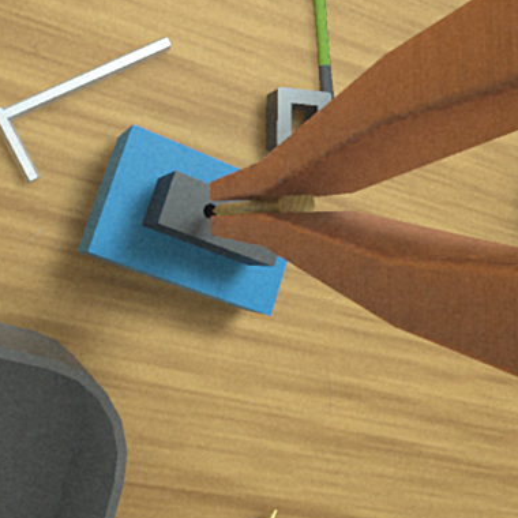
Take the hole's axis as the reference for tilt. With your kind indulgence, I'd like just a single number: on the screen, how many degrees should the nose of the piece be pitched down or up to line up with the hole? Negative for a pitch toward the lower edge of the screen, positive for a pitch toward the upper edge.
-2°

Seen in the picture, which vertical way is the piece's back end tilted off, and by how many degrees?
Down, 2°
